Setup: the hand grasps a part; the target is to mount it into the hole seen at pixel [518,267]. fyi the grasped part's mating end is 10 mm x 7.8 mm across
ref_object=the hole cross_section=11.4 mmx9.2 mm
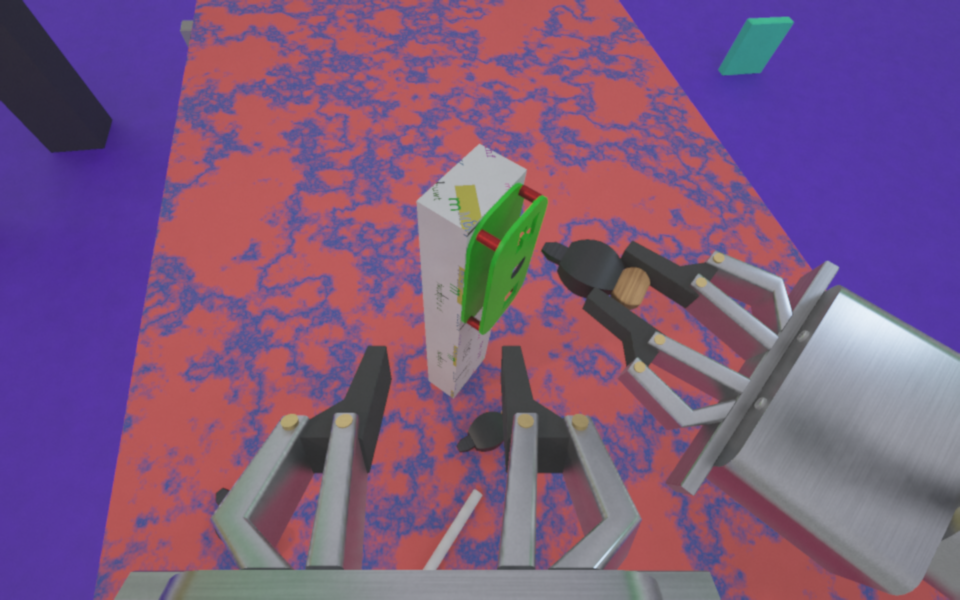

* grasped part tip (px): (543, 246)
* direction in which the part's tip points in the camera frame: [-0.87, -0.46, 0.18]
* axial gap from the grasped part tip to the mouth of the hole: 2.6 mm
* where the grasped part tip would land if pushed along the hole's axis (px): (538, 244)
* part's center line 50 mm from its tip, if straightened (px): (634, 300)

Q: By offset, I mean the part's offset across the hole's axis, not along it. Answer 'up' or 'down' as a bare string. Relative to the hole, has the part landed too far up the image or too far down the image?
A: up

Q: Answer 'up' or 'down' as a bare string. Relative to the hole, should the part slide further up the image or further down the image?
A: down

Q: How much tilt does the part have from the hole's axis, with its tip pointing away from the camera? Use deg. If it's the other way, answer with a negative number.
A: -3.7

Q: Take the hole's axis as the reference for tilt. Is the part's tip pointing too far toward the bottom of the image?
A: Yes

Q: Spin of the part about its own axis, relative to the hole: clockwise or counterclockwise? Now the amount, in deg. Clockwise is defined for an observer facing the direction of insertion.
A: counterclockwise, 10.5°

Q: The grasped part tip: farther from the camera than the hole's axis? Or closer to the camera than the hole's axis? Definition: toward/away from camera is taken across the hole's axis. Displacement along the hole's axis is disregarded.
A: farther
